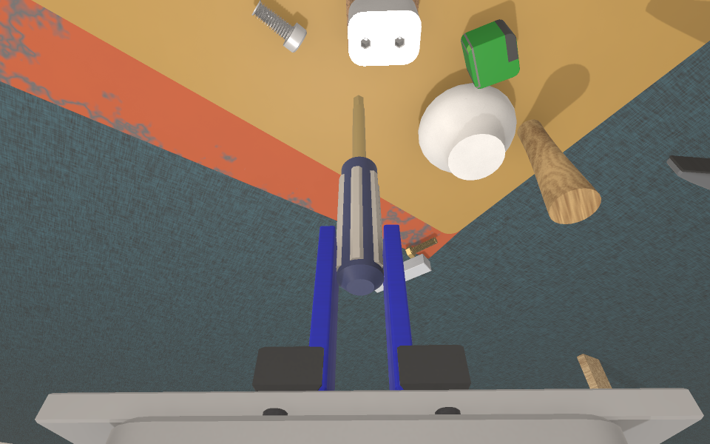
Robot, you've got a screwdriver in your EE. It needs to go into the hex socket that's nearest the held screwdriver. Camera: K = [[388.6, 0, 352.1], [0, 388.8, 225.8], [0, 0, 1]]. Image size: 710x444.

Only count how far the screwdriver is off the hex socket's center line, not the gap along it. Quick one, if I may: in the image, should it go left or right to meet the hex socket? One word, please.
right
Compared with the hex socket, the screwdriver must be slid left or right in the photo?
Right
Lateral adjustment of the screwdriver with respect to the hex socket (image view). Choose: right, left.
Right
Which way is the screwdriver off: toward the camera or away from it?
Toward the camera, 1.7 mm.
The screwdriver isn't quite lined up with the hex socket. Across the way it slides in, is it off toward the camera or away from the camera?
toward
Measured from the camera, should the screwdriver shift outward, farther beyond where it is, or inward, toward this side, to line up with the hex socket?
Outward
